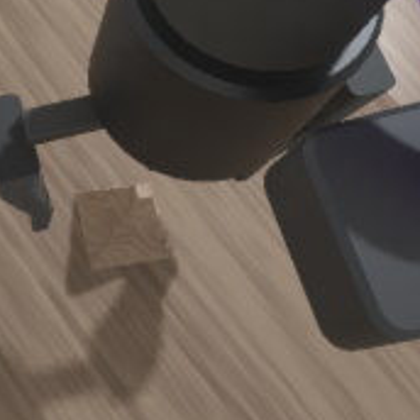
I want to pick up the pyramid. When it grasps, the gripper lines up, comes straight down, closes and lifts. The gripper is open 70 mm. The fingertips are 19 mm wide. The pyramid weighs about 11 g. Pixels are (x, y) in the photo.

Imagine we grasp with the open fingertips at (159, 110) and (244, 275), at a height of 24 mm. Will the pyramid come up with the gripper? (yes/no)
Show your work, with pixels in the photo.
Way in: clear.
Between the pads: nothing. They close 8 mm to the side of it.
Answer: no
